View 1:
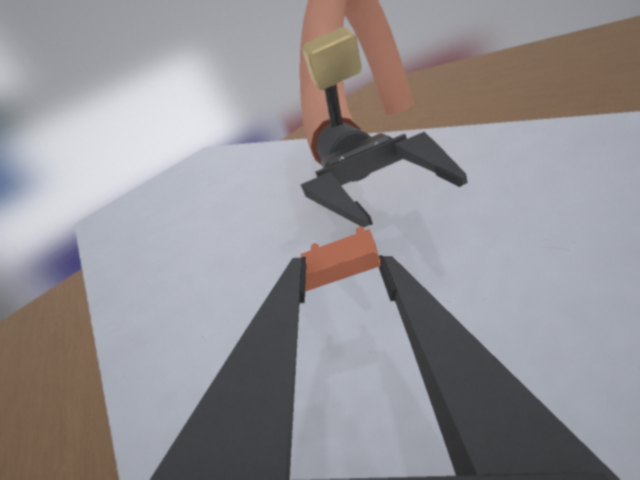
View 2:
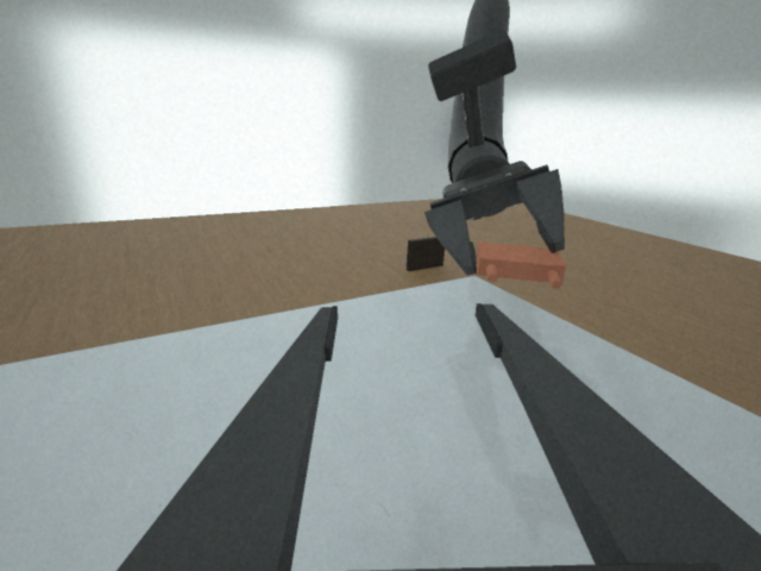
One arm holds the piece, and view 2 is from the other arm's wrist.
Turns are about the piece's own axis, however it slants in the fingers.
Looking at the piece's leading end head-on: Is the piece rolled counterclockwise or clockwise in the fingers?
clockwise
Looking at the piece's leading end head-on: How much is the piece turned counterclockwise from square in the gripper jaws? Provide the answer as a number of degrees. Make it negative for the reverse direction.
-23
